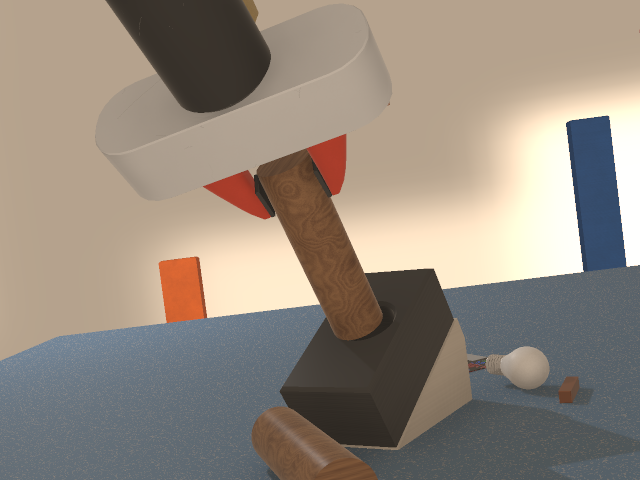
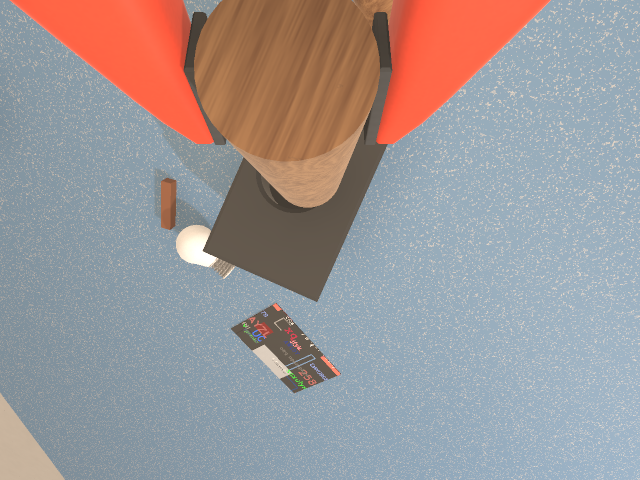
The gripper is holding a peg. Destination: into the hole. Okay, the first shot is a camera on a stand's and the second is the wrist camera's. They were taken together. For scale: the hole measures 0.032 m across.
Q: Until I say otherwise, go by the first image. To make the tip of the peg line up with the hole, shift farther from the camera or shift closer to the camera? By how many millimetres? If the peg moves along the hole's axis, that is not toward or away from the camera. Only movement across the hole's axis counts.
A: 1 mm closer
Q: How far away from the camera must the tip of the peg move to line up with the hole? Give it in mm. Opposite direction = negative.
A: -1
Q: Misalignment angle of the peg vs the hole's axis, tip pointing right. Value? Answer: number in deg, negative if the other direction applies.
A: 0.0
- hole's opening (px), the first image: (367, 320)
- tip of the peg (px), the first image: (358, 322)
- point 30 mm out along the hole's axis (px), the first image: (348, 279)
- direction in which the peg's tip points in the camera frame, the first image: [0.38, 0.81, 0.44]
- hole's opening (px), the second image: (295, 173)
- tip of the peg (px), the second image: (307, 174)
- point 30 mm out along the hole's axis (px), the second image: (290, 161)
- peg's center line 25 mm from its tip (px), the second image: (305, 164)
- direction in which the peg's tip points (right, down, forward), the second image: [0.00, -0.02, 1.00]
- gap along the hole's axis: 0 mm
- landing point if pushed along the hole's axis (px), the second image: (307, 174)
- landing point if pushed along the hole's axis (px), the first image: (358, 323)
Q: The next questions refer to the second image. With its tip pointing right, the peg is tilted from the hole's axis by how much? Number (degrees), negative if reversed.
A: 0.0
